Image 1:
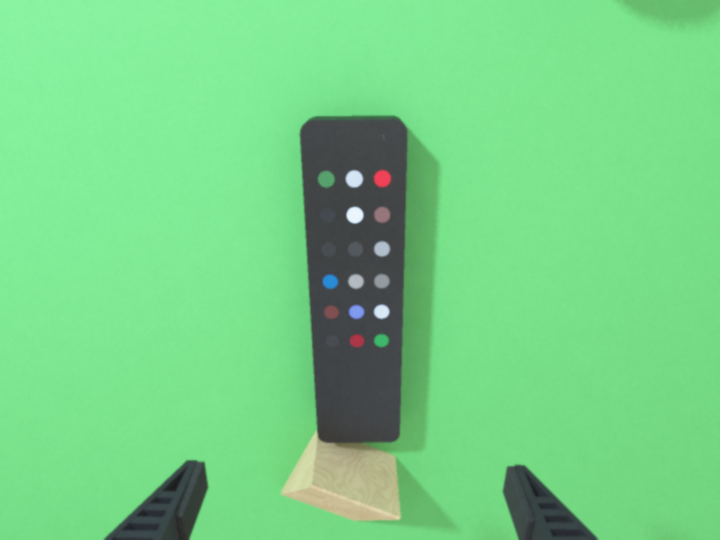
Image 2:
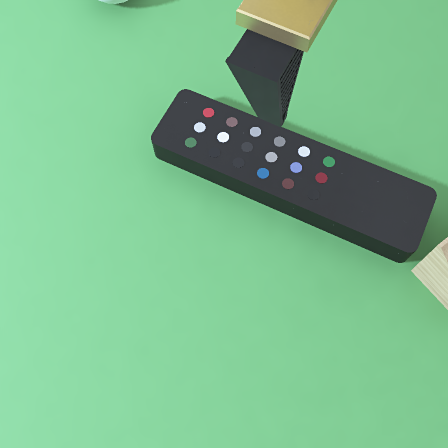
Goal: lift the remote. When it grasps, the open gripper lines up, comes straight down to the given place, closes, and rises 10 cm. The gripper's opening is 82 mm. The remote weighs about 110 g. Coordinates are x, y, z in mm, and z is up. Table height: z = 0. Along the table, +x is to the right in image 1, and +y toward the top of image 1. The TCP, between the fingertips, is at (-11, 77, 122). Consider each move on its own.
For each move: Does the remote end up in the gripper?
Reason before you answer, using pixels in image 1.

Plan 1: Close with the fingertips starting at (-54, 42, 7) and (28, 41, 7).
Open fingertips: (277, 354) and (433, 356)
Their height above the table: 7 mm
Way in: clear.
The fingers overlap it by 11 mm from their tips.
Width at the pads: 44 mm
Once gripped, the pads press on it head-on.
Weight: about 110 g
Center of mass: (356, 296), 36 mm horizontally from the middle of where it's gripped
The pads can hold that.
Answer: Yes

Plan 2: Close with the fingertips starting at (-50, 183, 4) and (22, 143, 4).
Open fingertips: (265, 62) and (432, 158)
Their height above the table: 4 mm
Way in: clear.
The fingers overlap it by 14 mm from their tips.
They meet a corner or a slope.
That's too steep for friction to hold.
Answer: No

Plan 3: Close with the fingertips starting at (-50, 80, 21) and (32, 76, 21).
Open fingertips: (275, 302) and (449, 310)
Their height above the table: 21 mm
Way in: clear.
Between the pads: nothing. They close 3 mm short of it.
Answer: No

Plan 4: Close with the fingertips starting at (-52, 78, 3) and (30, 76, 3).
Open fingertips: (277, 289) and (439, 292)
Their height above the table: 3 mm
Way in: clear.
The fingers overlap it by 15 mm from their tips.
Width at the pads: 44 mm
Once gripped, the pads press on it head-on.
Weight: about 110 g
Center of mass: (356, 296), 2 mm horizontally from the middle of where it's gripped
The pads can hold that.
Answer: Yes

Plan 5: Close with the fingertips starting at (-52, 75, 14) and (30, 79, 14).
Open fingertips: (275, 303) and (444, 297)
Their height above the table: 14 mm
Way in: clear.
The fingers overlap it by 4 mm from their tips.
Width at the pads: 44 mm
Once gripped, the pads press on it head-on.
Weight: about 110 g
Center of mass: (356, 296), 2 mm horizontally from the middle of where it's gripped
The pads can hold that.
Answer: Yes
